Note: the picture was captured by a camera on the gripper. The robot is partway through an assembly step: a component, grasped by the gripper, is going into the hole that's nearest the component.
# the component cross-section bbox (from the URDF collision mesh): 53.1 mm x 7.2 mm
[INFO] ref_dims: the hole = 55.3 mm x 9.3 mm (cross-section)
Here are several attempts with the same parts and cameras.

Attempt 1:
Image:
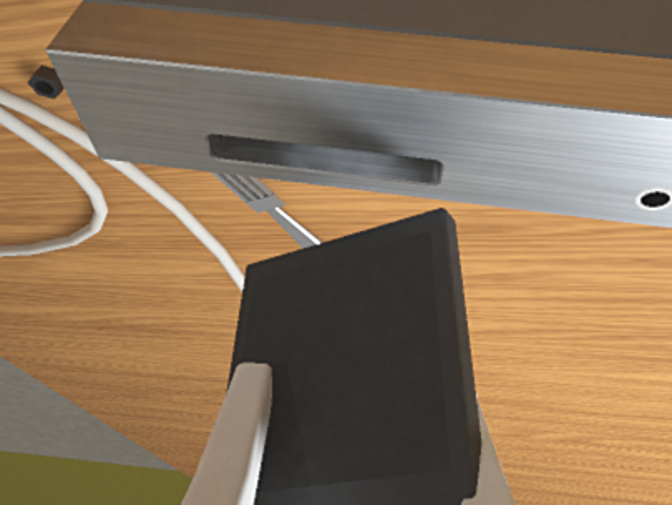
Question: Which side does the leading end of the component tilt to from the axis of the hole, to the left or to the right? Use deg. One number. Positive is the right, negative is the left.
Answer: -7
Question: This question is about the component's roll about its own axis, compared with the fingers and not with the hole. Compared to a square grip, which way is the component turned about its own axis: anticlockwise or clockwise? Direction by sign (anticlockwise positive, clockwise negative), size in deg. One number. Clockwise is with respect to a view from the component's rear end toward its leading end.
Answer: 30
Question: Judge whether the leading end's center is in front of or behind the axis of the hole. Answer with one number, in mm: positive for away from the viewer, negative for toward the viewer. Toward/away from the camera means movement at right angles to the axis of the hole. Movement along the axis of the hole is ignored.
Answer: 11.5
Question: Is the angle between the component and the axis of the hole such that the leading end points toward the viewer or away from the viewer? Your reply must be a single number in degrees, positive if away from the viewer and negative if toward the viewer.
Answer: 1

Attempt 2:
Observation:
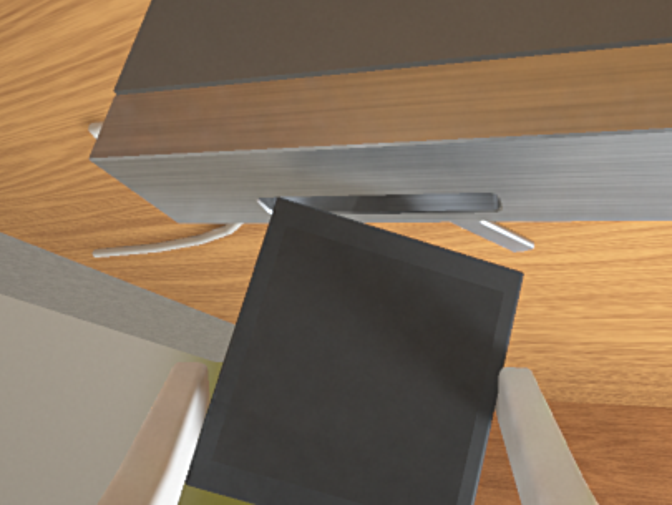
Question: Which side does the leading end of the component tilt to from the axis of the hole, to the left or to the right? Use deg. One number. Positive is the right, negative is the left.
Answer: 10
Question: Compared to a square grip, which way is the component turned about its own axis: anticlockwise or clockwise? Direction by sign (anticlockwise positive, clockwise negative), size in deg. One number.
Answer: -6
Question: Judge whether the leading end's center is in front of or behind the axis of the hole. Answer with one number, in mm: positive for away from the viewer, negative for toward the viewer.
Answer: -5.5
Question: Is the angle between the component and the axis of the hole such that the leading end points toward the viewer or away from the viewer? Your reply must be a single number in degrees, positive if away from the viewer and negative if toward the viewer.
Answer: -18

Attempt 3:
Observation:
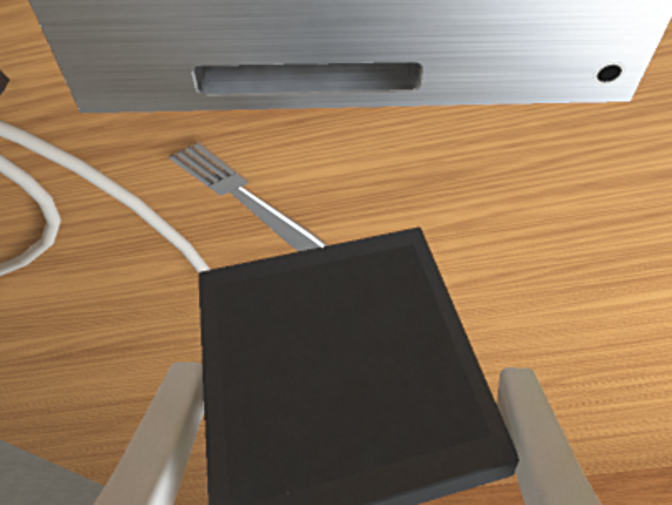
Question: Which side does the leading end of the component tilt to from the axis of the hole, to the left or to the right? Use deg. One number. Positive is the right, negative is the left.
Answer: -11
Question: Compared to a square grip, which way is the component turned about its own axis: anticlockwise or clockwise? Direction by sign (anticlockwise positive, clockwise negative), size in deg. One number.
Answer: 1
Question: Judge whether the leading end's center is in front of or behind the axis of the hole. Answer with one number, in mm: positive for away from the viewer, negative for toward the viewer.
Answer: 25.7
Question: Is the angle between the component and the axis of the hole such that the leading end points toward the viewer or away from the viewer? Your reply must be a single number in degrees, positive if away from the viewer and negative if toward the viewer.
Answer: 8

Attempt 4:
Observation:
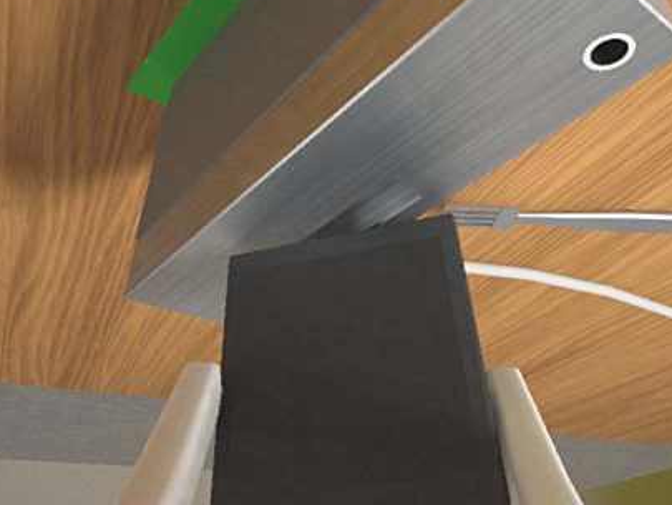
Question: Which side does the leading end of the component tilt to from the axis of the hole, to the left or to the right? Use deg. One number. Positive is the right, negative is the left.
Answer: -2
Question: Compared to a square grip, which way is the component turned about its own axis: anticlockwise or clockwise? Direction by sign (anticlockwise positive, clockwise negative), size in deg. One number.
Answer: 16
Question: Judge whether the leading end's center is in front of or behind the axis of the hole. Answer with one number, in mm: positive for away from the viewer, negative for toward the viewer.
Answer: -2.8
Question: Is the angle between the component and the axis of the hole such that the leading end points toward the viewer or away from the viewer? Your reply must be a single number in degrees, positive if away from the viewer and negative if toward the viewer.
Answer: -1

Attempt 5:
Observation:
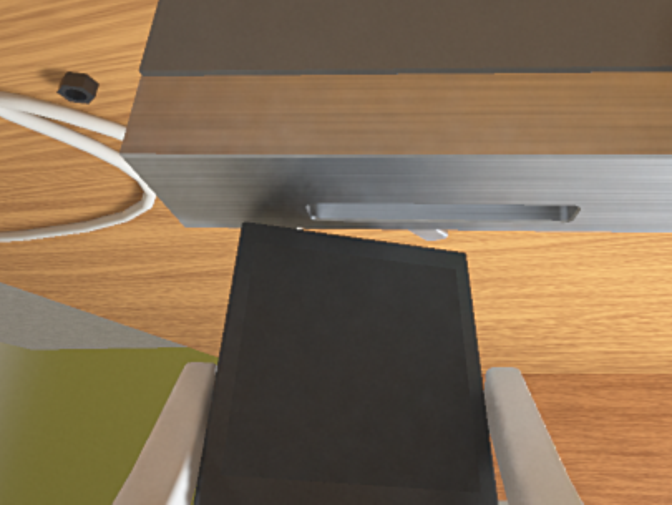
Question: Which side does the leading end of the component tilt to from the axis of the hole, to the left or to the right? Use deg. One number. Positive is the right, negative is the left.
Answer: -2
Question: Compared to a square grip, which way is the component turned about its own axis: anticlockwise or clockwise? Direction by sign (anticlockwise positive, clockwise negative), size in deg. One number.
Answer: -13
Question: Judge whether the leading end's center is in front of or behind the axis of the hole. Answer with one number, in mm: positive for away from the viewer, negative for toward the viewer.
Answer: 15.7
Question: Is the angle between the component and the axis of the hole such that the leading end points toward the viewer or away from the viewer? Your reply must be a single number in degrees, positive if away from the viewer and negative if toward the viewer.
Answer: 12

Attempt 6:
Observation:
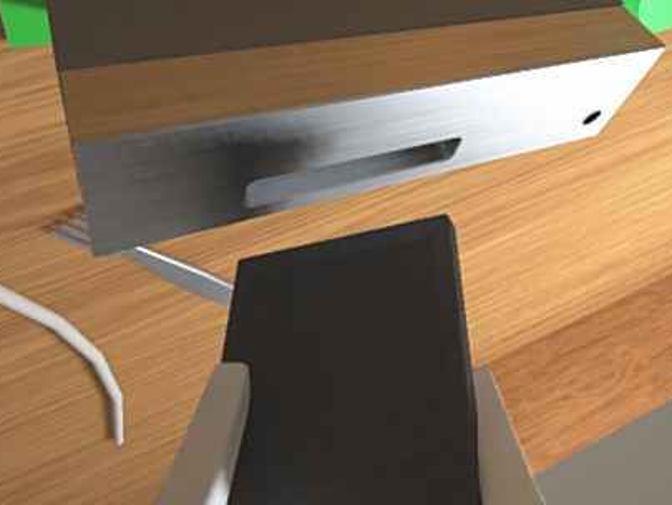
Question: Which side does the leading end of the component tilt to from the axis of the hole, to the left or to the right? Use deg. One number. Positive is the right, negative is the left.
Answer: 22
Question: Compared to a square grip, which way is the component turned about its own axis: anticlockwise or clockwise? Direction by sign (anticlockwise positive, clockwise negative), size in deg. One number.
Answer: 24
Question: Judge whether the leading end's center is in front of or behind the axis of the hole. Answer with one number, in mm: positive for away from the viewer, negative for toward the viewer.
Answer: 7.7
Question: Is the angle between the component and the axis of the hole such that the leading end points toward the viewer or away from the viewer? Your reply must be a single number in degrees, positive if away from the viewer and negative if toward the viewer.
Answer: 11

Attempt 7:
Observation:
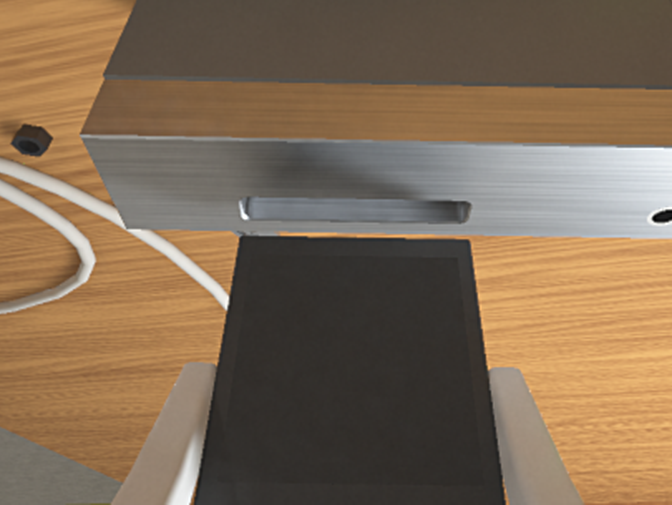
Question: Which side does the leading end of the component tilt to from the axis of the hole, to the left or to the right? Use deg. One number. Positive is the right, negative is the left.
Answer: 0
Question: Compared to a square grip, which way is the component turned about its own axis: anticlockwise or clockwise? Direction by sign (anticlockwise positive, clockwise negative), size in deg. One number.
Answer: 0
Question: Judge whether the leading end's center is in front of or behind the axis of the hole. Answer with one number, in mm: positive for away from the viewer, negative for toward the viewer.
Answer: 0.0
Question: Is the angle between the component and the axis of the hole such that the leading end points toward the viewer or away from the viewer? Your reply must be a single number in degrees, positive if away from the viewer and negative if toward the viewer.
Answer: 0

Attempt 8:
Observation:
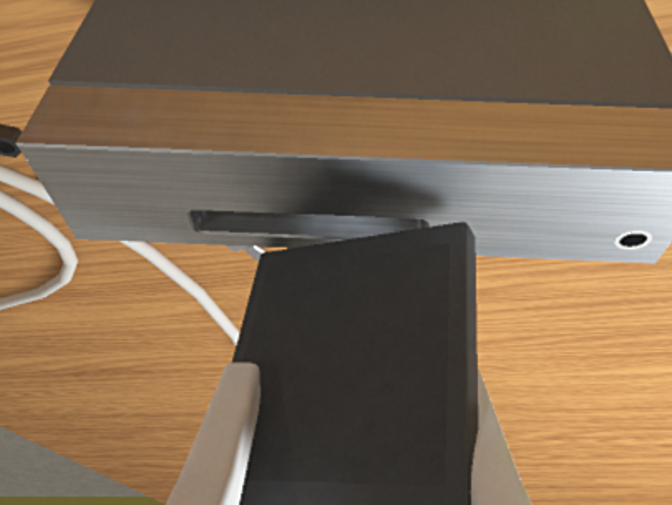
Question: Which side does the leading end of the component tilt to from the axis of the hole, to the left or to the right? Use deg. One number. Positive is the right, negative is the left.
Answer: 5
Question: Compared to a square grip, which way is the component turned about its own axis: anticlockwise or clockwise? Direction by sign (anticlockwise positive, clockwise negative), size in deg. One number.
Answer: 27
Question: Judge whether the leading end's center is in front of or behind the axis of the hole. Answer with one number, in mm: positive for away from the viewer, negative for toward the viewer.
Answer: 1.4
